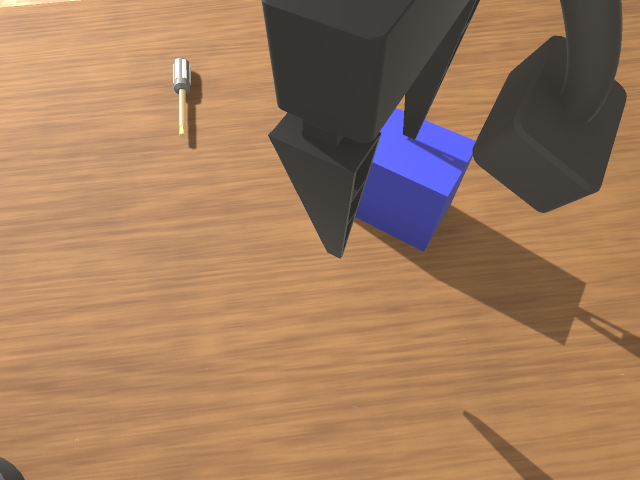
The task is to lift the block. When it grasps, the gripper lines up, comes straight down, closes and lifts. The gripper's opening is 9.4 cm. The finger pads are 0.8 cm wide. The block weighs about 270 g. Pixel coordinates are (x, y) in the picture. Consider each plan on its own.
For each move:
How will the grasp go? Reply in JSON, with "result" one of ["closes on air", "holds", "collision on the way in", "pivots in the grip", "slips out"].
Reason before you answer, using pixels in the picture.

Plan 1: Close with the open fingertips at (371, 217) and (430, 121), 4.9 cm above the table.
Way in: clear.
The fingers overlap it by 2.2 cm from their tips.
Width at the pads: 4.8 cm
Once gripped, the pads press on it head-on.
Weight: about 270 g
Center of mass: (393, 175), 0.5 cm horizontally from the middle of where it's gripped
The pads can hold that.
Answer: {"result": "holds"}

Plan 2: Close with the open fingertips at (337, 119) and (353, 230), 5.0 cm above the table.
Way in: clear.
The fingers overlap it by 2.2 cm from their tips.
They meet a corner or a slope.
That's too steep for friction to hold.
Answer: {"result": "slips out"}
